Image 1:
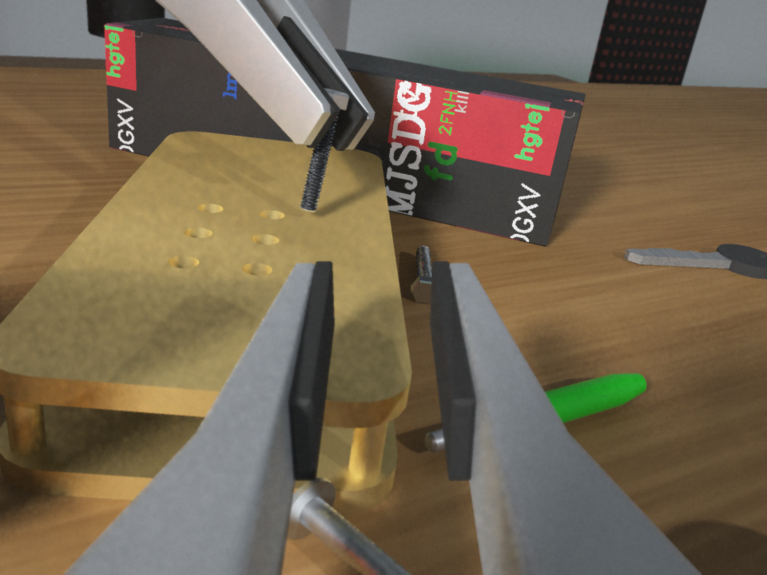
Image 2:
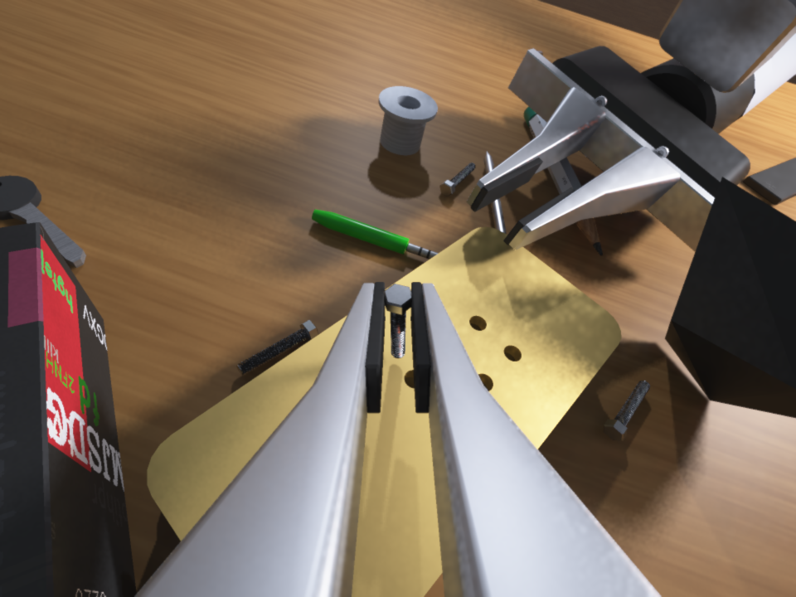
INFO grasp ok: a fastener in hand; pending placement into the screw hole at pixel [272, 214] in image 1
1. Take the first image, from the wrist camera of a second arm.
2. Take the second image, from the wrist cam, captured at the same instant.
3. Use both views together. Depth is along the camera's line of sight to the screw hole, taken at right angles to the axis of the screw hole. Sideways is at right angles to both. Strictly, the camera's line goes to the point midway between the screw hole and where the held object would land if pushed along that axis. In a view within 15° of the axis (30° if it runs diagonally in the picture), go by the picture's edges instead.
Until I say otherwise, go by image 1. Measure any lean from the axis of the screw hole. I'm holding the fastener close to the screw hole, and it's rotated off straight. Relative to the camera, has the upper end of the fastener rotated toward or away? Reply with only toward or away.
away
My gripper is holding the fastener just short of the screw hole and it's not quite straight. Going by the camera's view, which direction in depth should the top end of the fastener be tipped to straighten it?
Toward the camera
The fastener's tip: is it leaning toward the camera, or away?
toward
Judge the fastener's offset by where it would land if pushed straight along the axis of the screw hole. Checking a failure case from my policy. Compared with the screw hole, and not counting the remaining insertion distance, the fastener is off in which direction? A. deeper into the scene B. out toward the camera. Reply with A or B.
B
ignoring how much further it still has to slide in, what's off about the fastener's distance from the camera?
it's too close
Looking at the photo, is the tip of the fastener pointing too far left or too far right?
It's pointing too far left.
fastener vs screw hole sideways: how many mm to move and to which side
7.9 mm, left
